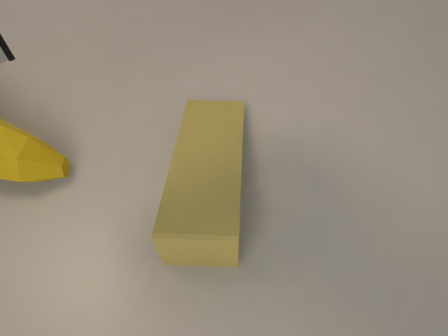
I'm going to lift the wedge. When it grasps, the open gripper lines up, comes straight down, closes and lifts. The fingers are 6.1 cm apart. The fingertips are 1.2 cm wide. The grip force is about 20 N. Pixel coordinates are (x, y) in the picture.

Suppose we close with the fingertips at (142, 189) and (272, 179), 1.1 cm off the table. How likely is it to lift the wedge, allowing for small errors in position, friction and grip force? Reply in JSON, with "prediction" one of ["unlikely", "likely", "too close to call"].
{"prediction": "likely"}
